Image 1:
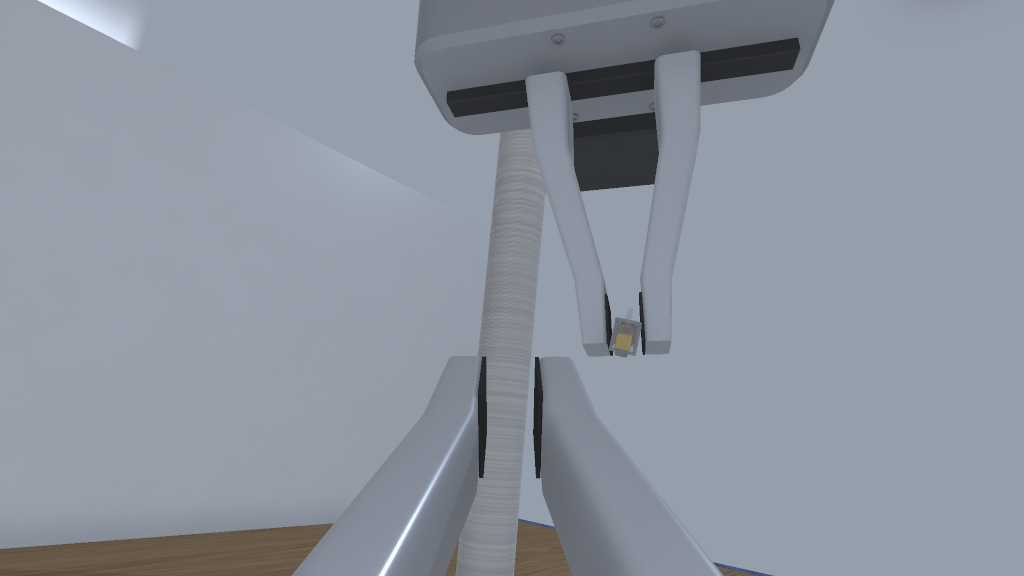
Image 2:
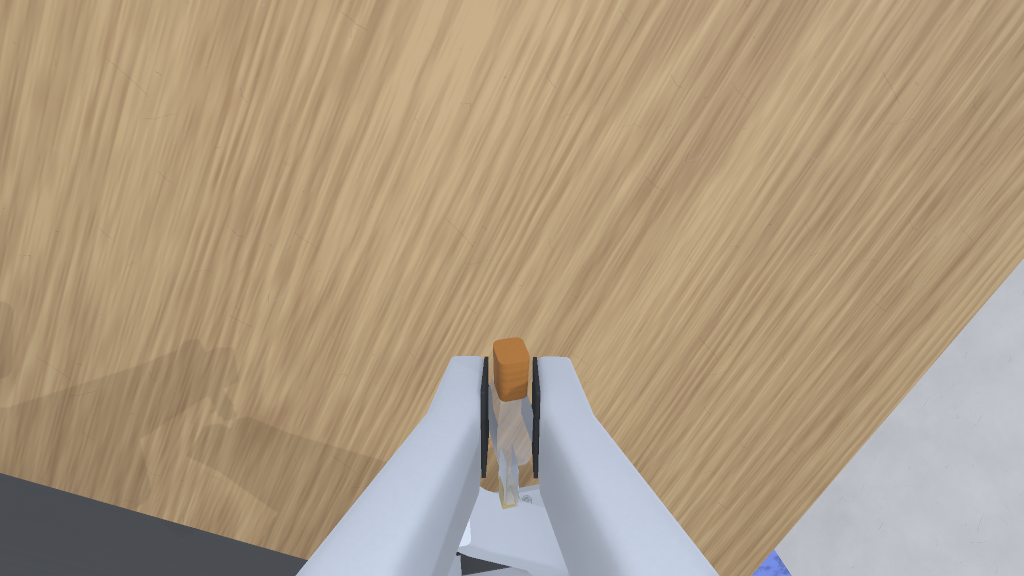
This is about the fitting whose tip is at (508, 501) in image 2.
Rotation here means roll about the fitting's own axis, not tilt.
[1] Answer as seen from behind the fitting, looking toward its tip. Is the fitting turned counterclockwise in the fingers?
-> yes
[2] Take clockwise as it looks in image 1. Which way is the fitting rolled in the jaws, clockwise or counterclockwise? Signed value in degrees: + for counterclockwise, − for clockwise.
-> -15.0
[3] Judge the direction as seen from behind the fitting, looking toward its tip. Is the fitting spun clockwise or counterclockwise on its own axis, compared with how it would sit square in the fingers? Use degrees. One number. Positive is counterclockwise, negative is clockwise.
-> 15.0
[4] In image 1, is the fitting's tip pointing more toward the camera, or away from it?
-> toward
